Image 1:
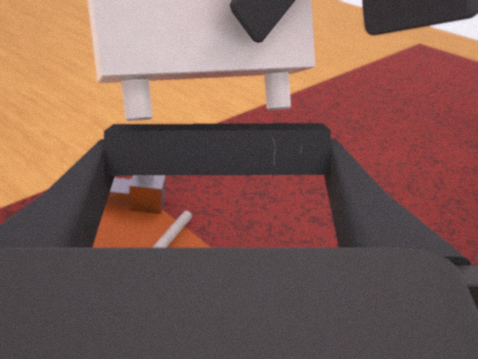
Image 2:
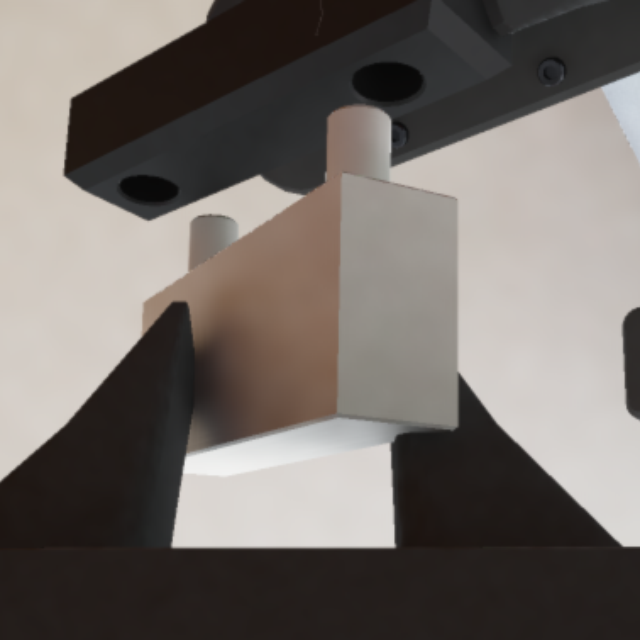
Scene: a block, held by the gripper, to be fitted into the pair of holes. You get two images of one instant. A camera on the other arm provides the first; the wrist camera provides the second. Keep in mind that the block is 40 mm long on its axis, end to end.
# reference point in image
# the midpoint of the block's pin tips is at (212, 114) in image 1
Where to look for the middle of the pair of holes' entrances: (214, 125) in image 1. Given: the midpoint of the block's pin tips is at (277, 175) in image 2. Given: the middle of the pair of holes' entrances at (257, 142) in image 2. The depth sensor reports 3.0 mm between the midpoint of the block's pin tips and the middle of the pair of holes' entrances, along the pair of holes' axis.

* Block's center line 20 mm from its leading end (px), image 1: (206, 49)
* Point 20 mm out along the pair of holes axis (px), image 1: (214, 63)
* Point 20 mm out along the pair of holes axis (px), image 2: (251, 273)
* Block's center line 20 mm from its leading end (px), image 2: (273, 311)
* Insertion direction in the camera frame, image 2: [0.02, -0.96, 0.28]
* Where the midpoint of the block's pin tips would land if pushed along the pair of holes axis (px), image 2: (278, 156)
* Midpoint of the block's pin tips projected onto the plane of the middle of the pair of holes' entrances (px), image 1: (212, 124)
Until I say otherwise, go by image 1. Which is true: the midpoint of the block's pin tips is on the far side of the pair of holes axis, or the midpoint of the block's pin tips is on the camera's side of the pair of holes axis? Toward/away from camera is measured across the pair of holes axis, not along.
Camera's side
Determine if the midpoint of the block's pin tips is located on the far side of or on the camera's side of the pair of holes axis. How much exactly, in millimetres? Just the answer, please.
5 mm to the camera's side
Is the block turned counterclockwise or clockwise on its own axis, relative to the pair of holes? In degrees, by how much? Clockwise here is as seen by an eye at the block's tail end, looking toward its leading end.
21° counterclockwise
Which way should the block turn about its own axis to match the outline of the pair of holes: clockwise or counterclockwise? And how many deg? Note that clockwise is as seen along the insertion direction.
21° clockwise
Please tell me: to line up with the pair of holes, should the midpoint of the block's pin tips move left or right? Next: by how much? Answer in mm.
1 mm right
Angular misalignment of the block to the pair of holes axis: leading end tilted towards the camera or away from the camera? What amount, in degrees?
5° away
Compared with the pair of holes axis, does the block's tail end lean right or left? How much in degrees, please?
5° left
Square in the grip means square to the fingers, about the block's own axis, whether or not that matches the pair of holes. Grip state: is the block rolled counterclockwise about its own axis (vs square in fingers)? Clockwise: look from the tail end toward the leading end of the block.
No
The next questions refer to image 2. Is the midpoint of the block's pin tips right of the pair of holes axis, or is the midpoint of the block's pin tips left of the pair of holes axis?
Right
